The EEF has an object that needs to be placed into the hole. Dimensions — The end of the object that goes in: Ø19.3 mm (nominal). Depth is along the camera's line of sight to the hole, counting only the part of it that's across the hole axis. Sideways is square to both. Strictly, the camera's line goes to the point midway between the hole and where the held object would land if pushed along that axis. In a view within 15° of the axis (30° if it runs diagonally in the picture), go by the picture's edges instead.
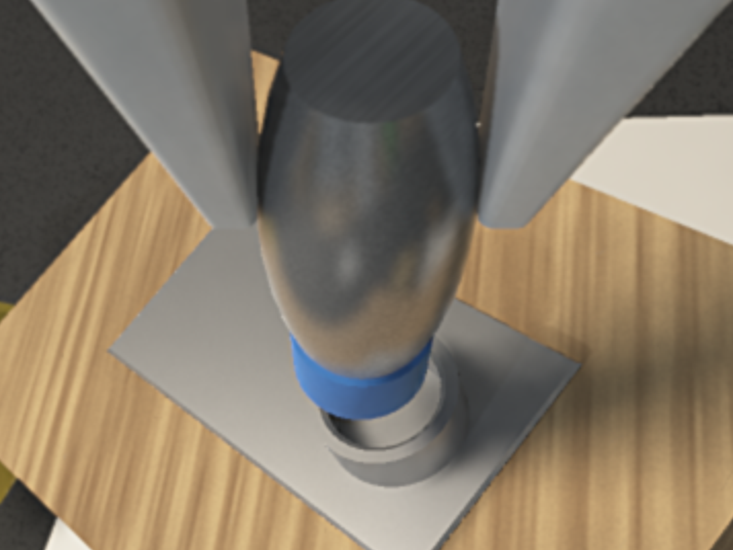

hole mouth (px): (380, 390)
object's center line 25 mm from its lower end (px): (364, 262)
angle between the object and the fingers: 0°
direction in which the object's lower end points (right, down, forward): [0.06, 0.40, 0.92]
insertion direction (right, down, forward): [0.33, 0.39, 0.86]
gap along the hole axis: 19.0 mm
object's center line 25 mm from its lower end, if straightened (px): (307, 266)
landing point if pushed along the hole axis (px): (389, 414)

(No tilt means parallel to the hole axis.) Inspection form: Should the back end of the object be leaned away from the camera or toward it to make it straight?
The back end should be leaned 7° away from the camera.

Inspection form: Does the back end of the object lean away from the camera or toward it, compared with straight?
The back end leans 7° toward the camera.

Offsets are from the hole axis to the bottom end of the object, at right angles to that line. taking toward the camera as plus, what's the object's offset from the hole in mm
+4.9 mm

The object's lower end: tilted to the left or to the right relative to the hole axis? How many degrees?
14° left
